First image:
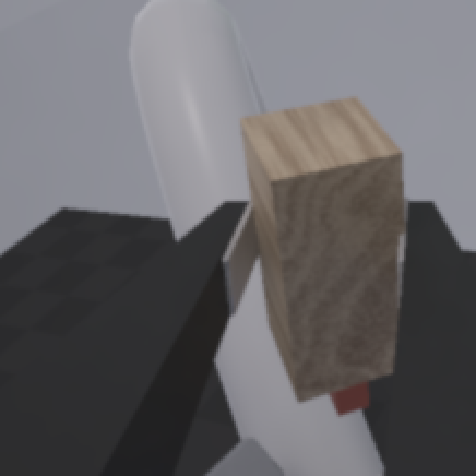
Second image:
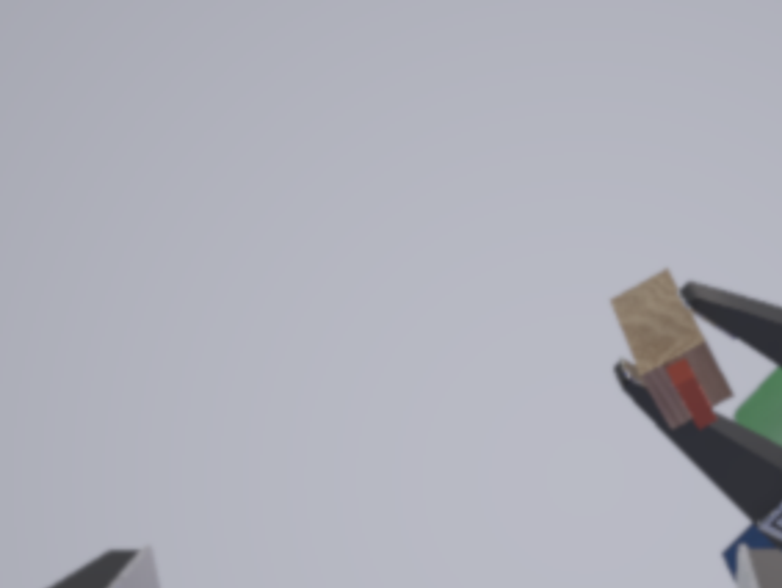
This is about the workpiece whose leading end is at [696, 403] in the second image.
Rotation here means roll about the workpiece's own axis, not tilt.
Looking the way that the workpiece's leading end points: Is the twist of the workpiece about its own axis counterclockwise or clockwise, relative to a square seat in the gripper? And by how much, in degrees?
24° counterclockwise

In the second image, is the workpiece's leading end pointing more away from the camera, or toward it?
Toward

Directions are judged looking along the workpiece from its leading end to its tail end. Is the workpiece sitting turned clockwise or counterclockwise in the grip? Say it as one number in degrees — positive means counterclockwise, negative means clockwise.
-24
